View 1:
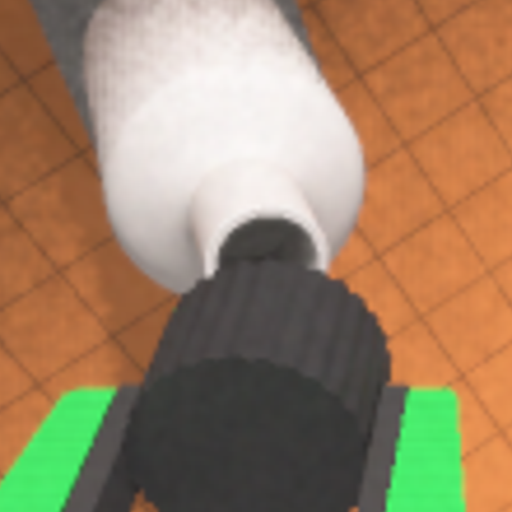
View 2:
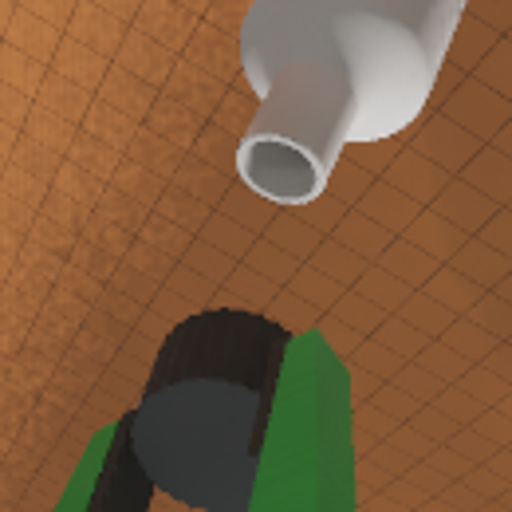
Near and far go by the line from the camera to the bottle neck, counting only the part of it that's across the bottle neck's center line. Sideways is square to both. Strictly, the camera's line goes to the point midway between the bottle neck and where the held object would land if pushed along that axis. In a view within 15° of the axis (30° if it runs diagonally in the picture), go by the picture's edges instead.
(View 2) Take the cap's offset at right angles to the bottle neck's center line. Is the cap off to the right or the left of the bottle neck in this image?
The right

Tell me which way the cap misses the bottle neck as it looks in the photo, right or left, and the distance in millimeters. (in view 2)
Right, 6.1 millimeters

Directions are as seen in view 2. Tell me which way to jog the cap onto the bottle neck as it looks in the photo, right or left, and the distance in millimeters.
Left, 6.1 millimeters

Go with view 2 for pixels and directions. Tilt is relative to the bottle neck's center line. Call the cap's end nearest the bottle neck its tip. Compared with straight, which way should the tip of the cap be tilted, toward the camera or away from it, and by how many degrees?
Toward the camera, 20°

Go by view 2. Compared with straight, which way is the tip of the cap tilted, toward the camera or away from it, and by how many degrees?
Away from the camera, 20°

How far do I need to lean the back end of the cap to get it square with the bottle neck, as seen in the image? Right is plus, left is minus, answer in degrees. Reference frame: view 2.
-5°

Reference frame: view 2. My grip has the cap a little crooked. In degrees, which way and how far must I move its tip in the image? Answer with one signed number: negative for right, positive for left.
-5°
